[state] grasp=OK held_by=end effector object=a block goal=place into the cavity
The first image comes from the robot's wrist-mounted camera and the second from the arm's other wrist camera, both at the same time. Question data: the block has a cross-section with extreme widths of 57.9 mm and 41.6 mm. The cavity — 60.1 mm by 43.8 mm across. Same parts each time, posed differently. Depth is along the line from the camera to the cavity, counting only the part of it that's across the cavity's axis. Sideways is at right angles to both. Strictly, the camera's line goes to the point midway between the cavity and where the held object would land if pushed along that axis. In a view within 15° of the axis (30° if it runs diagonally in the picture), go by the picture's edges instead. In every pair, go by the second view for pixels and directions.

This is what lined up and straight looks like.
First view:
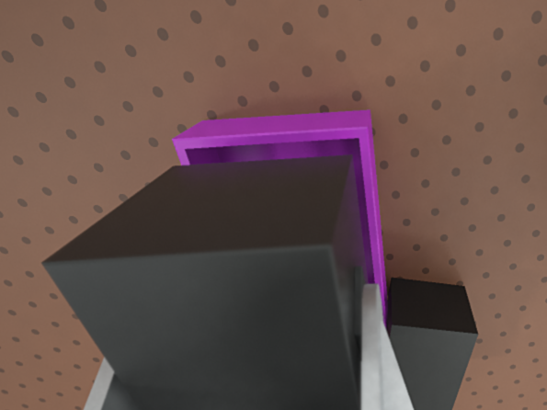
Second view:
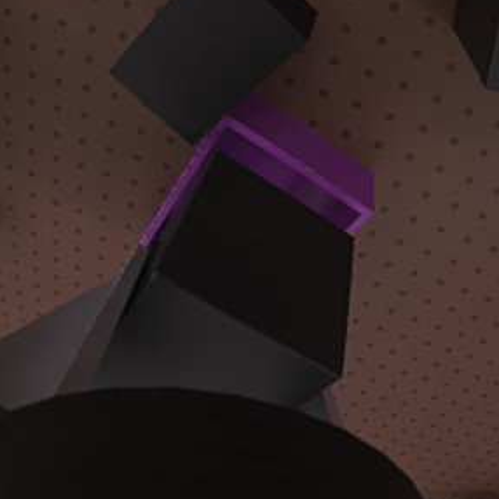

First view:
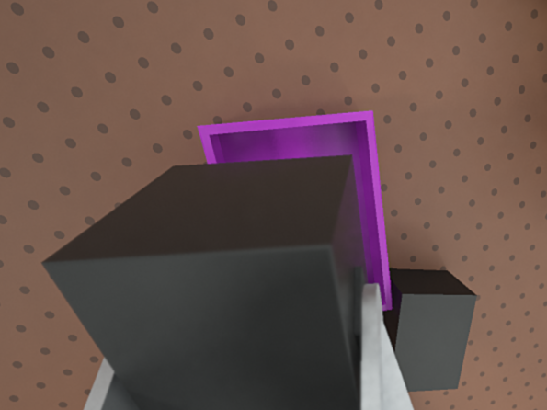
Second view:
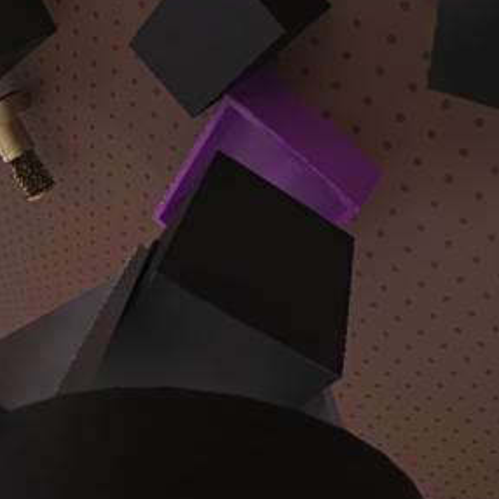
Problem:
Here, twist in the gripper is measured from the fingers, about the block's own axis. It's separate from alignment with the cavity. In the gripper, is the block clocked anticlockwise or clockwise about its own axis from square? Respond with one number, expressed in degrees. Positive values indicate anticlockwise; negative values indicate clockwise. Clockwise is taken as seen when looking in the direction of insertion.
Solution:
0
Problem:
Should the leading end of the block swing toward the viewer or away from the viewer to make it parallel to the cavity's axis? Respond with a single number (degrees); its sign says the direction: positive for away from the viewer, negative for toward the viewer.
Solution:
-11
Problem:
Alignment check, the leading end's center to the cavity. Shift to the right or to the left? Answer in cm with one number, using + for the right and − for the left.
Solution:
-0.75
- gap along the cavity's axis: 2.02 cm

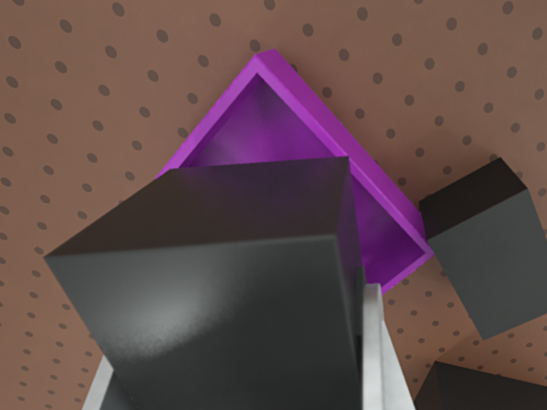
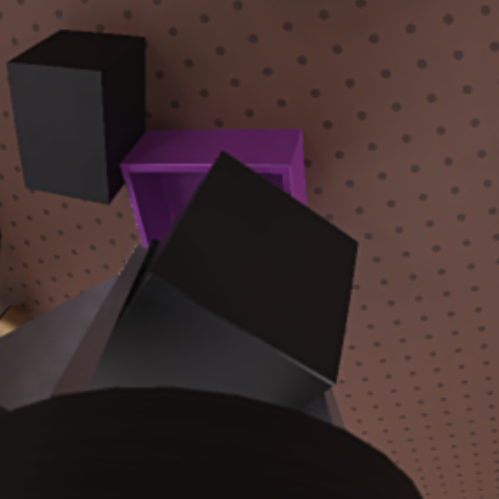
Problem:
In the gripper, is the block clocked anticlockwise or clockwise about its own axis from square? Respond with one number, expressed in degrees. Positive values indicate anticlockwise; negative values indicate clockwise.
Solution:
0
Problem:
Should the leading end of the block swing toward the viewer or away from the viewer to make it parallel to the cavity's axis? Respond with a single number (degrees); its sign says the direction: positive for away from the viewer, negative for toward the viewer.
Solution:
1
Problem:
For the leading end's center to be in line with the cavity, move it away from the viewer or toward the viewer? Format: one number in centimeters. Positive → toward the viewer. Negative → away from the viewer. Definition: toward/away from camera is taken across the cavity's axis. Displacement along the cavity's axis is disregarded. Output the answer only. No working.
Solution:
-0.81
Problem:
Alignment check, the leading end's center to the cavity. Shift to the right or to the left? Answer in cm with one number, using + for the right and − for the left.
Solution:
-0.53
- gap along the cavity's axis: 0.71 cm
